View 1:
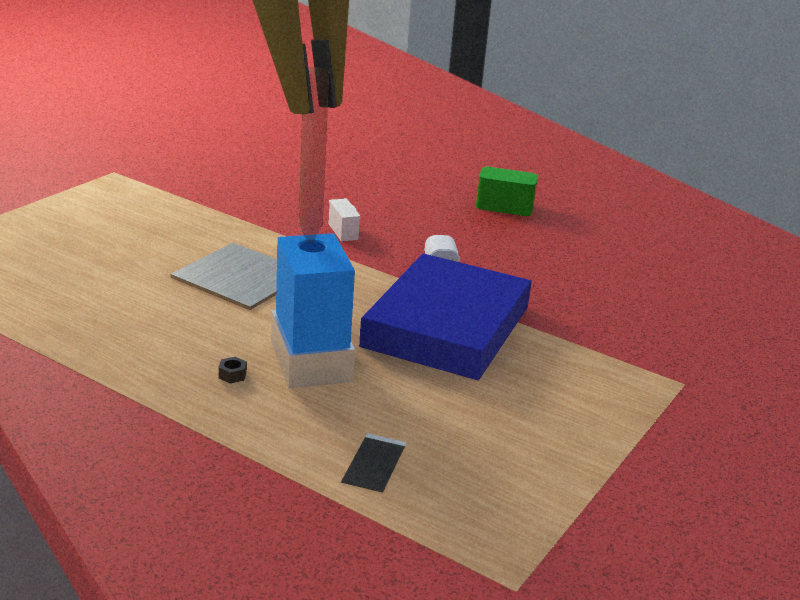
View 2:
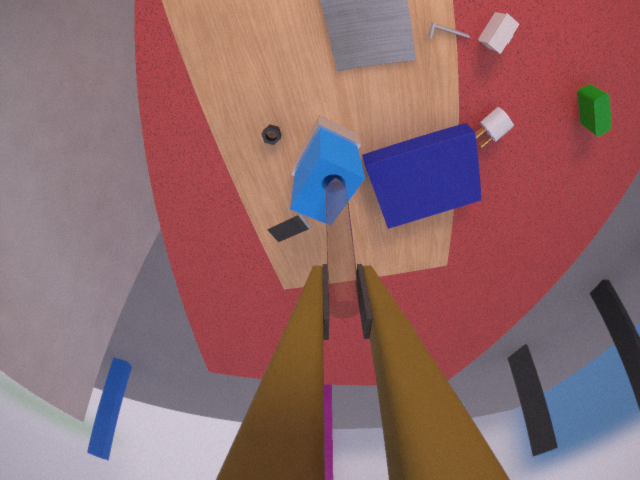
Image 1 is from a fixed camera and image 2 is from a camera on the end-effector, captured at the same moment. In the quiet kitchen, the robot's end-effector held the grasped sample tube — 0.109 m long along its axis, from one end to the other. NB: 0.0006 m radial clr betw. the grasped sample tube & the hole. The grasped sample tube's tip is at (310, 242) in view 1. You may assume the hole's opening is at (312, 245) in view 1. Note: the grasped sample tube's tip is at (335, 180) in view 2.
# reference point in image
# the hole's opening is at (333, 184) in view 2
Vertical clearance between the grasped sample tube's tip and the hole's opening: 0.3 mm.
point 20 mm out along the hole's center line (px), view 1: (313, 216)
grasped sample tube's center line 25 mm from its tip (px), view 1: (311, 205)
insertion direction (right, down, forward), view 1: [-0.07, 0.87, 0.48]
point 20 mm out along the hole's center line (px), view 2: (334, 200)
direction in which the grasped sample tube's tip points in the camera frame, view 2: [0.00, -0.69, 0.72]
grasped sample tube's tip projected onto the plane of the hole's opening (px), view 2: (335, 180)
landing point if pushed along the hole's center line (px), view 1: (310, 243)
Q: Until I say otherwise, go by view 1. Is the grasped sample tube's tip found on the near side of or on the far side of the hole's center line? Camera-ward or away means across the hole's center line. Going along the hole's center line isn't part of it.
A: far side
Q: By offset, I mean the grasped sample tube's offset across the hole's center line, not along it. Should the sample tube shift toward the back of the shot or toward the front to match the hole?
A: Toward the front
